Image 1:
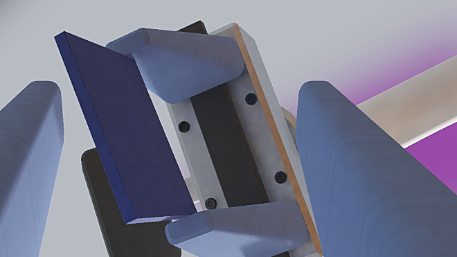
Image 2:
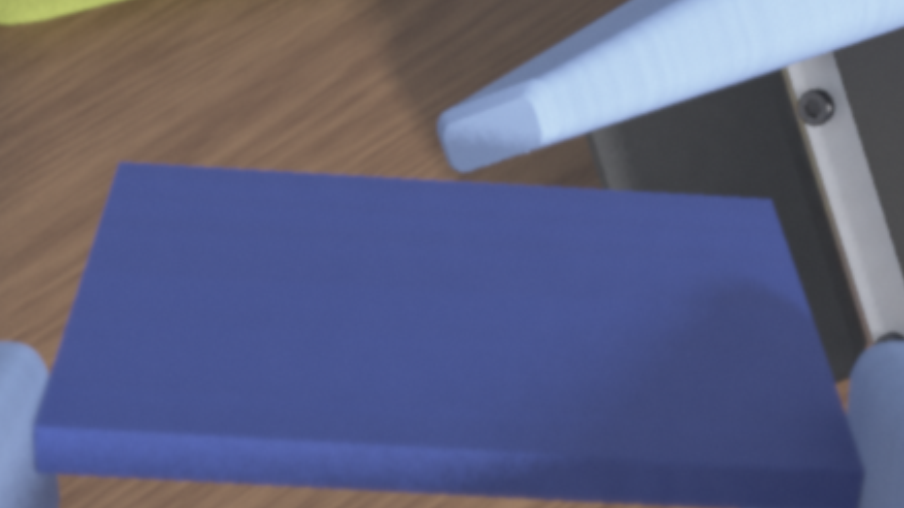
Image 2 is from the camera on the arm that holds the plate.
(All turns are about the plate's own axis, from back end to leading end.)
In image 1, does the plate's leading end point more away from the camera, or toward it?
Toward
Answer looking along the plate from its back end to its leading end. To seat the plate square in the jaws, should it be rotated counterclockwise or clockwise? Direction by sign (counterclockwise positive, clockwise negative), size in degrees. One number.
4
